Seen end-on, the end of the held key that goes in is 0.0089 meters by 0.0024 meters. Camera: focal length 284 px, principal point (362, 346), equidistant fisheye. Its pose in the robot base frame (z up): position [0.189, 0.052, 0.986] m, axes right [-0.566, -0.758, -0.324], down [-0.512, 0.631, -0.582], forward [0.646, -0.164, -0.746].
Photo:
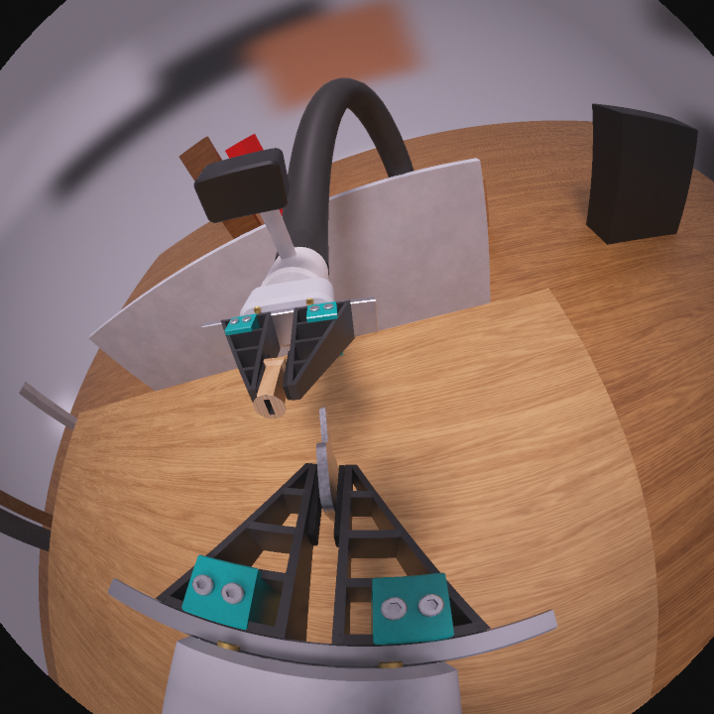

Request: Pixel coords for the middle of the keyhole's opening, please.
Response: (269, 407)

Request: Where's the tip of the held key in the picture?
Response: (324, 408)

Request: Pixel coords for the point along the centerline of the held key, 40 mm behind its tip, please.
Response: (333, 501)

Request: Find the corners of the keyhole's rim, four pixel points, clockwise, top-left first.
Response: (263, 399), (269, 399), (275, 414), (269, 414)

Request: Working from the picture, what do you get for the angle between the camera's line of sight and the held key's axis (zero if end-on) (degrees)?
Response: 55.7 degrees

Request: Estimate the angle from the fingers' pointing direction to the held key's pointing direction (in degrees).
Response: 18.1 degrees

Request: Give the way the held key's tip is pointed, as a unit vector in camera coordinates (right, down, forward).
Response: [-0.15, -0.68, 0.72]

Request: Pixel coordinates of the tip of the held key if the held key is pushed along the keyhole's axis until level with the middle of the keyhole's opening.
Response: (324, 404)

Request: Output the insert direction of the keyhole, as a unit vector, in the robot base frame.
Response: [0.86, -0.43, -0.28]

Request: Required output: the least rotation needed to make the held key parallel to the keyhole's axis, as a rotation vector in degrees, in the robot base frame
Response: [5, 10, -1]

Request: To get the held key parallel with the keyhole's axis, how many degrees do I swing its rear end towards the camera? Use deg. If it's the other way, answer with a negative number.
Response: 8.5

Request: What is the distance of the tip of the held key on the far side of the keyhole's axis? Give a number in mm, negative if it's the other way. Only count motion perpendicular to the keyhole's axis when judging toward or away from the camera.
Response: -7.3

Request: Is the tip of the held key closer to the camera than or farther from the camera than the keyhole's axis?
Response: closer

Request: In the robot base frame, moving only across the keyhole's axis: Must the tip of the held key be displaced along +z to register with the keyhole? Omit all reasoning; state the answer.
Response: yes

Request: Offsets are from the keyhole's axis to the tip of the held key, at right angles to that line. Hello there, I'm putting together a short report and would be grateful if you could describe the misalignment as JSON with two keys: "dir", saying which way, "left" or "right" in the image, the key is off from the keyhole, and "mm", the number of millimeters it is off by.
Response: {"dir": "right", "mm": 23.2}

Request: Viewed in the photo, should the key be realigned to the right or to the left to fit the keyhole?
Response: Left

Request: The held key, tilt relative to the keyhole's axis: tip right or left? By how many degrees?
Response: left, 7.4 degrees

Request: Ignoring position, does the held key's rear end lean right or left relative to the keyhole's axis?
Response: right

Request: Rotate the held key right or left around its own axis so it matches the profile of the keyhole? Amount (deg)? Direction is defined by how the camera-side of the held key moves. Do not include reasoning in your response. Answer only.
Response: right, 2.1 degrees

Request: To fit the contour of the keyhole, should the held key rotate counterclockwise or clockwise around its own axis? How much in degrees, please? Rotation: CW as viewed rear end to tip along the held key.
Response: clockwise, 2.1 degrees
